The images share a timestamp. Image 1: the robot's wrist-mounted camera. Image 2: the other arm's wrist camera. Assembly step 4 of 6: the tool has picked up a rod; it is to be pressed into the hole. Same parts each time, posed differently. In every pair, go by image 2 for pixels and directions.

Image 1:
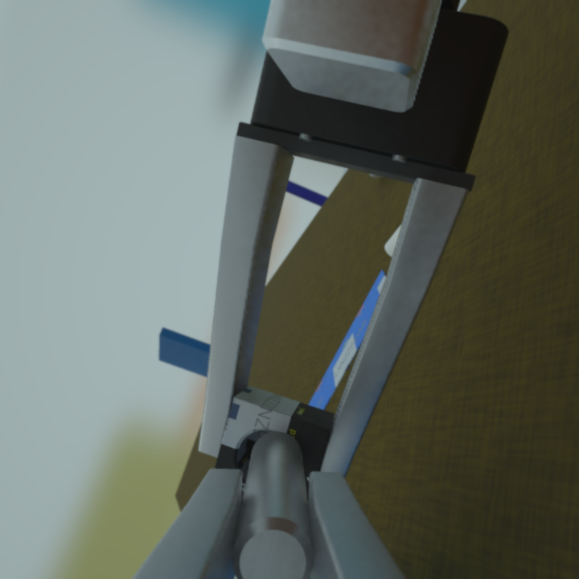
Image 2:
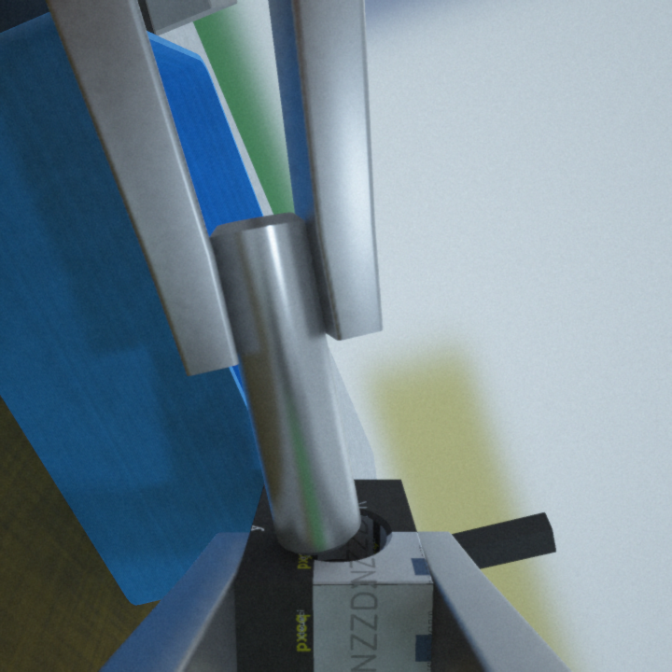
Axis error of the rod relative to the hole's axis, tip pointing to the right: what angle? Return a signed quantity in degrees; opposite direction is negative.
+10
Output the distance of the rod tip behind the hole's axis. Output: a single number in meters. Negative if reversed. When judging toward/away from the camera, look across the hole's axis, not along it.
-0.004
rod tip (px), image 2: (320, 534)
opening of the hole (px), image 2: (337, 531)

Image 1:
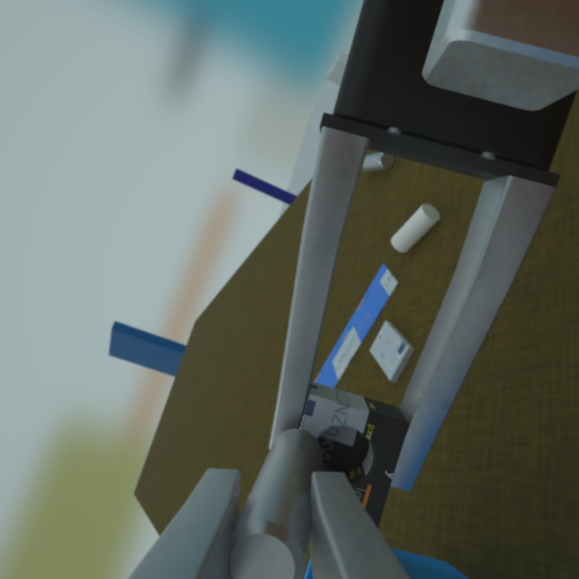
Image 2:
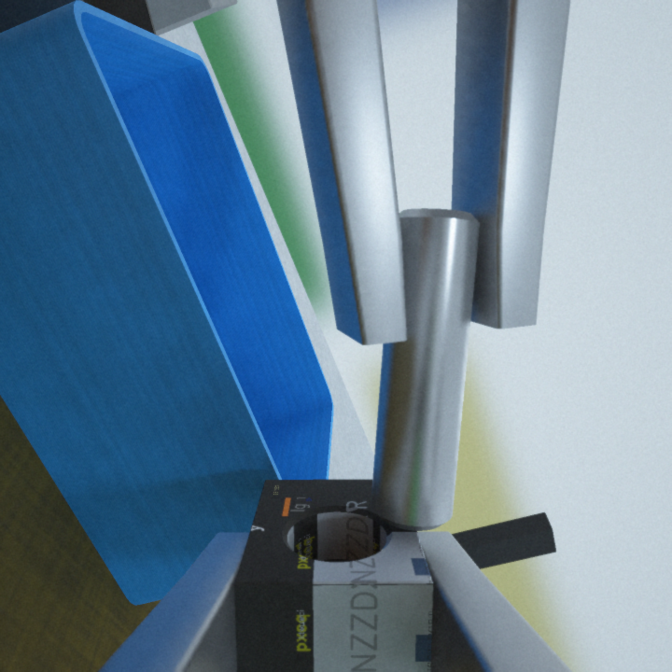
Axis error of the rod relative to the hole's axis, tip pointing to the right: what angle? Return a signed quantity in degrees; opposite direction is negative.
-4
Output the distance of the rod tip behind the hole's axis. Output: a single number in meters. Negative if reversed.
+0.004
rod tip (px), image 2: (410, 515)
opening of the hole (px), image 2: (337, 531)

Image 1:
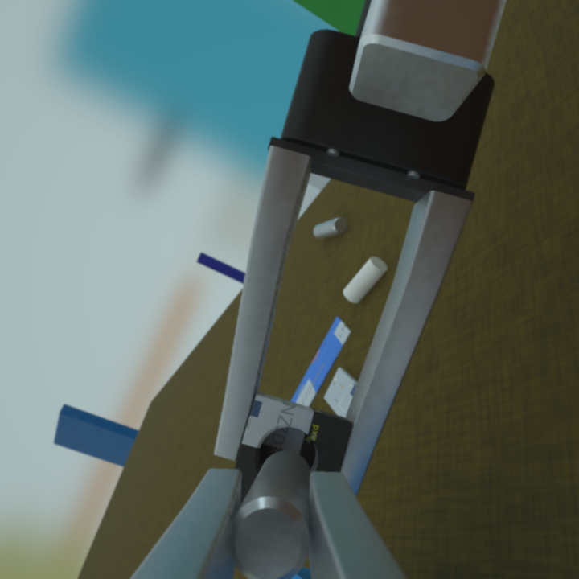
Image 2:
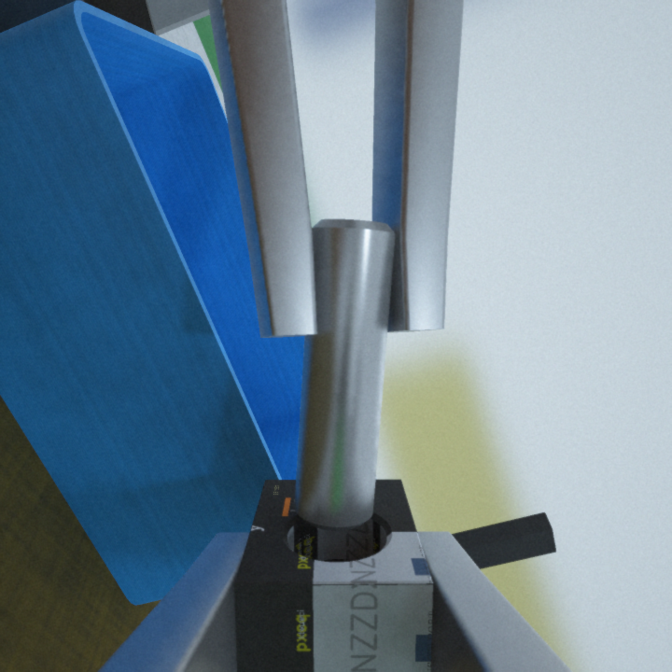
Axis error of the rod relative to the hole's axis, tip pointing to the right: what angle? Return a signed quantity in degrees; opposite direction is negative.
-4
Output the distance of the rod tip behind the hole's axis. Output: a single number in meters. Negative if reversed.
+0.006
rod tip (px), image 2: (333, 515)
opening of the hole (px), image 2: (337, 531)

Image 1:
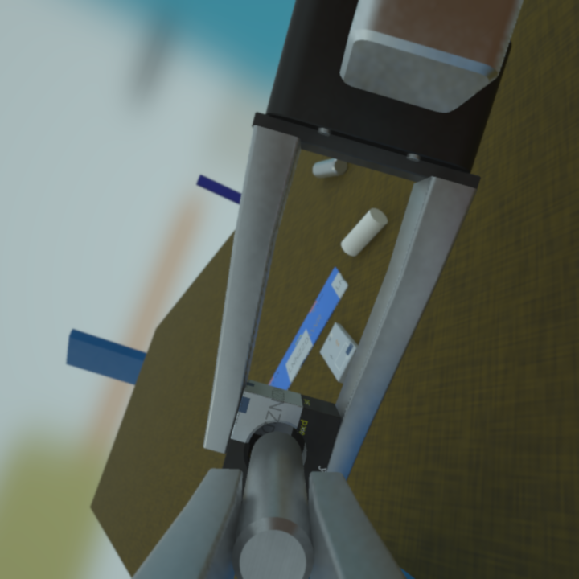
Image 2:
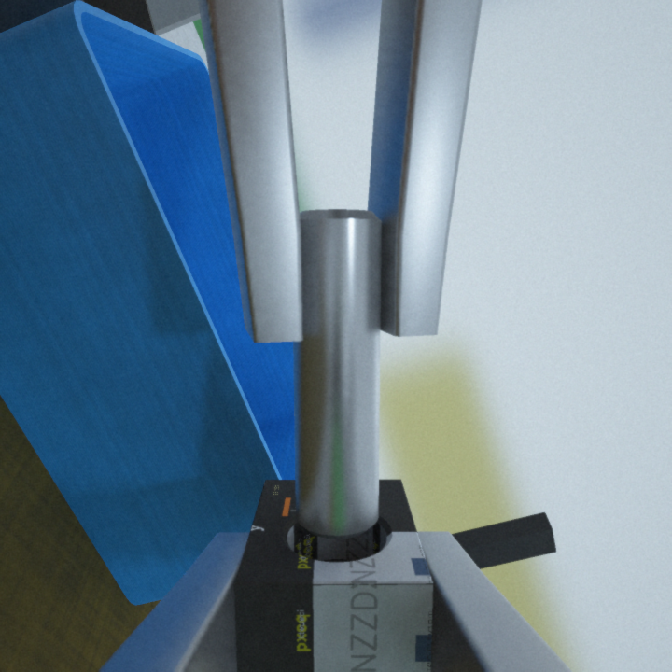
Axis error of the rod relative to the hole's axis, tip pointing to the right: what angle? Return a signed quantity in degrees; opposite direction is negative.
0
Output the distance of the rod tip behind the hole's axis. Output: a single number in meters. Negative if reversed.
0.000
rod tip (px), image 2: (337, 522)
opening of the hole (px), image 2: (337, 531)
